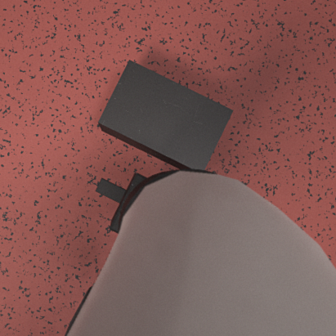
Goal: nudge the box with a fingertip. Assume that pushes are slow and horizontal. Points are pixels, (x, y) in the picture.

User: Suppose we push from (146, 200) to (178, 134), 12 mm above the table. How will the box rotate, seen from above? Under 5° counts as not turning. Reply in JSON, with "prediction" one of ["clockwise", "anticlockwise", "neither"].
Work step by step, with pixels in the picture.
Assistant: In the picture, it goes mostly up.
The center of mass is at (161, 121).
The push's line passes right of the center of mass.
Pushing up, right of the center of mass, turns it counterclockwise.
Answer: {"prediction": "anticlockwise"}
